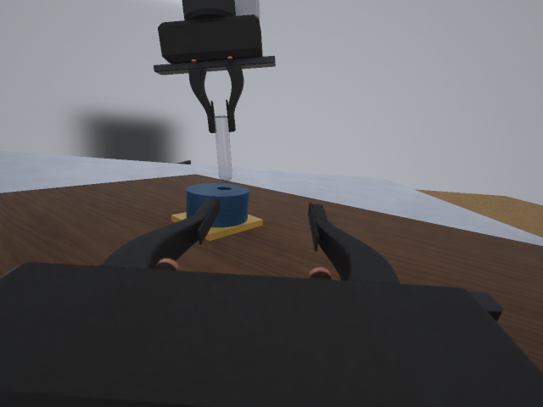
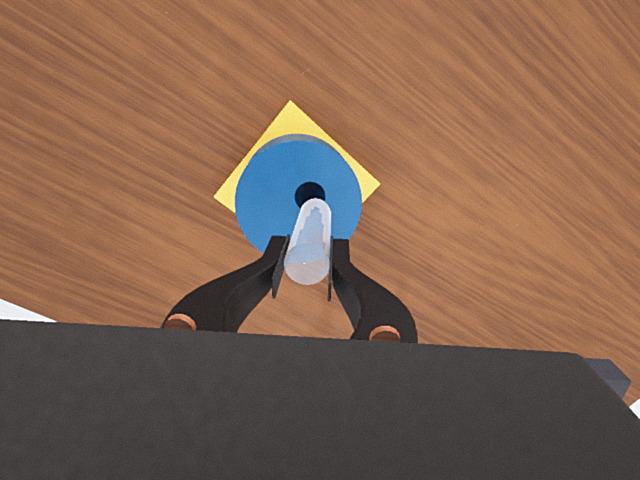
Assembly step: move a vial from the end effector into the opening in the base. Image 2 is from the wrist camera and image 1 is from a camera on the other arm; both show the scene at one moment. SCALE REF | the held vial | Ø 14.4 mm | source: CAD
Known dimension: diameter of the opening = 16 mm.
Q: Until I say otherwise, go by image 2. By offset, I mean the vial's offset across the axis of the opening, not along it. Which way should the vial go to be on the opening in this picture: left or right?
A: left
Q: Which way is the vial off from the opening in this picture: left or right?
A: right
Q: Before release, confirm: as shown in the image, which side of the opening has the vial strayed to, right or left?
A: Right
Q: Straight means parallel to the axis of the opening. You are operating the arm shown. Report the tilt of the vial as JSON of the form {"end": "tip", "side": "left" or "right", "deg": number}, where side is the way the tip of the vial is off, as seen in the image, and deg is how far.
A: {"end": "tip", "side": "right", "deg": 5.7}
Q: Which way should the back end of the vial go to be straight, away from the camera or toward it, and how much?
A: Away from the camera, 4.6 degrees.
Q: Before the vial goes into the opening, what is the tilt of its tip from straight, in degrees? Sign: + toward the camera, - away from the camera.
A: -4.6°
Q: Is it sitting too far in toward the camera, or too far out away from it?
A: Too far out away from it
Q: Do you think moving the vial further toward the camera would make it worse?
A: No
